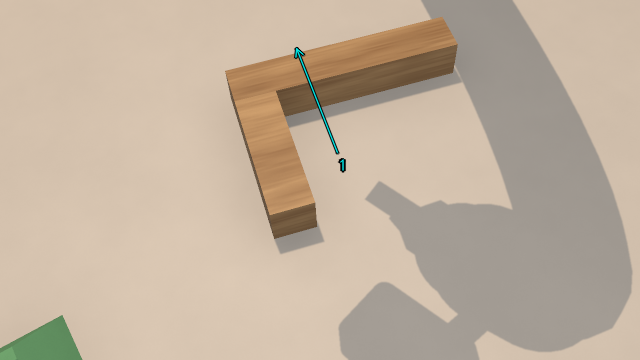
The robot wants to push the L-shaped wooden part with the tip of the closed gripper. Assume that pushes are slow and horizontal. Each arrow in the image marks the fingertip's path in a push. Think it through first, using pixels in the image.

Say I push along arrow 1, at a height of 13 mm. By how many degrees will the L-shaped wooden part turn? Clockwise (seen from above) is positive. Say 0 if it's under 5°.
Center of mass: [318, 103]
Path: [337, 152] to [296, 48]
The line of the push goes through the center of mass.
That leaves almost no lever to turn it.
Answer: 0
